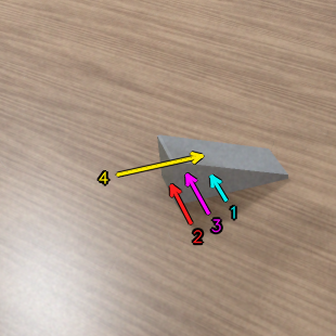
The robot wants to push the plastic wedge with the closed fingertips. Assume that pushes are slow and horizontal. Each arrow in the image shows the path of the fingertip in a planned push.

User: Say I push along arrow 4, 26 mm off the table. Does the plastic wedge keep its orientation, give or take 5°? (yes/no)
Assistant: no
